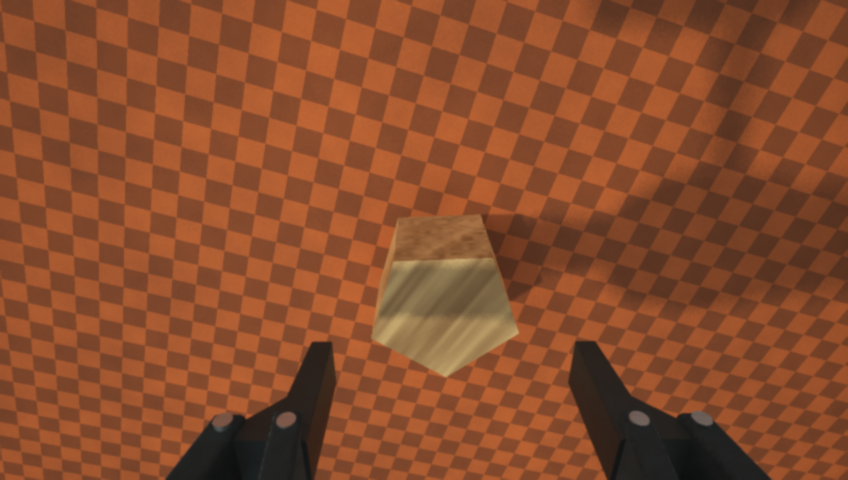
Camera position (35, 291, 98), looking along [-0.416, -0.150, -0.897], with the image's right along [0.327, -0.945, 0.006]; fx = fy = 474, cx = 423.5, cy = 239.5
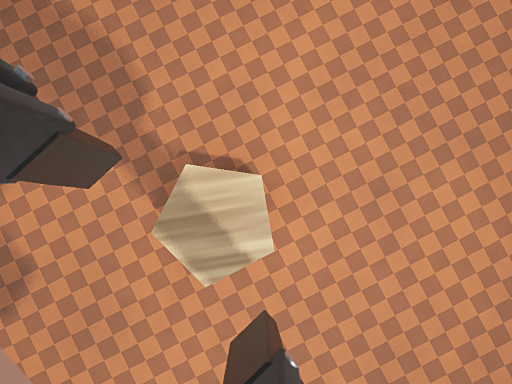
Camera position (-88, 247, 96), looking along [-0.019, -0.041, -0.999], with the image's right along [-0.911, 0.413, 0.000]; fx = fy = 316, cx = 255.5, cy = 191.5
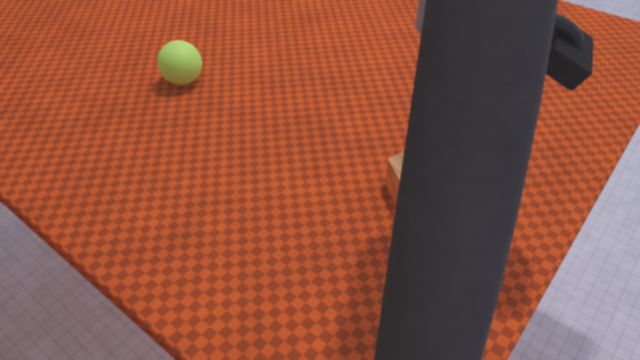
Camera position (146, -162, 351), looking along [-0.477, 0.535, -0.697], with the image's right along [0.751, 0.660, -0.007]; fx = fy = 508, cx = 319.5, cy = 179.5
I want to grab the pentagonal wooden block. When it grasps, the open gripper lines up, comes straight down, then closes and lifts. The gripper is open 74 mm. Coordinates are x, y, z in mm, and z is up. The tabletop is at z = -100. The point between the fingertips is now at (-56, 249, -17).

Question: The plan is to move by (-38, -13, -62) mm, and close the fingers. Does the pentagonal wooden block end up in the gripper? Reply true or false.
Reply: false

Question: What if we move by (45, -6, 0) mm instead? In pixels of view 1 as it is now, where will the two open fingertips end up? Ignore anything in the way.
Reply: (395, 246) and (665, 245)

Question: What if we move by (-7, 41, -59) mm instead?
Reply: (257, 254) and (435, 254)
